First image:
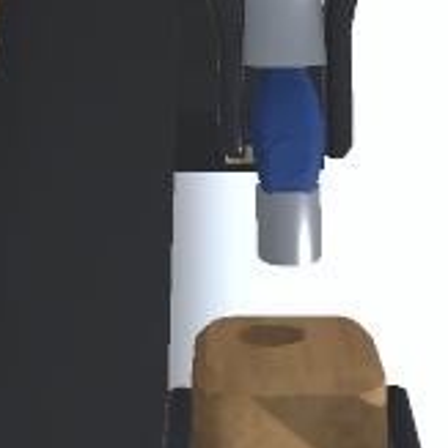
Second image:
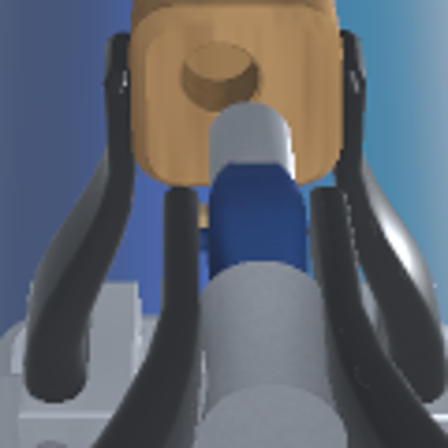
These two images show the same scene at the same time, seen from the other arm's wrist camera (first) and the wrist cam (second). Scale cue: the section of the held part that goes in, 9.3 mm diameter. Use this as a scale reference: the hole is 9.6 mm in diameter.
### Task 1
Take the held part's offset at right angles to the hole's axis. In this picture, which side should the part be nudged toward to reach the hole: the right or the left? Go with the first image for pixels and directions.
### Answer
It should be nudged toward the left.
